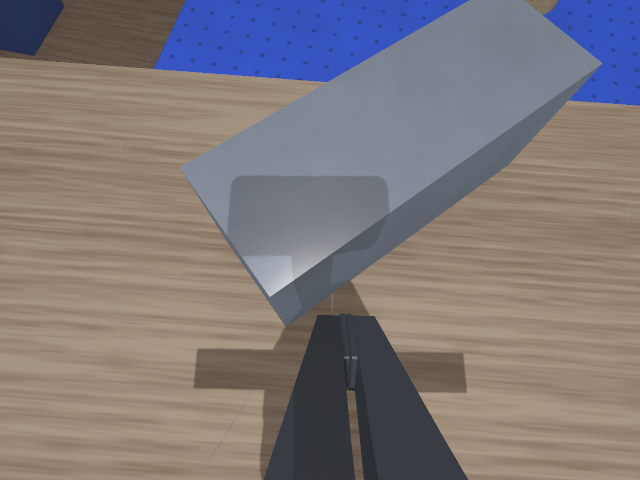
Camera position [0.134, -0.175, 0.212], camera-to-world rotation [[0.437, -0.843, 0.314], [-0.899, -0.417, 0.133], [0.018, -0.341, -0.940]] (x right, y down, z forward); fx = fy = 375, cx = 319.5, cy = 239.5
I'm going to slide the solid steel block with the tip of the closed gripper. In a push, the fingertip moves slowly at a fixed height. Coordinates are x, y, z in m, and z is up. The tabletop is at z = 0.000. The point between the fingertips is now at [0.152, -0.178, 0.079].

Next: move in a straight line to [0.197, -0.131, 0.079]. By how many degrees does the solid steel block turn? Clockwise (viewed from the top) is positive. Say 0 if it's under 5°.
23
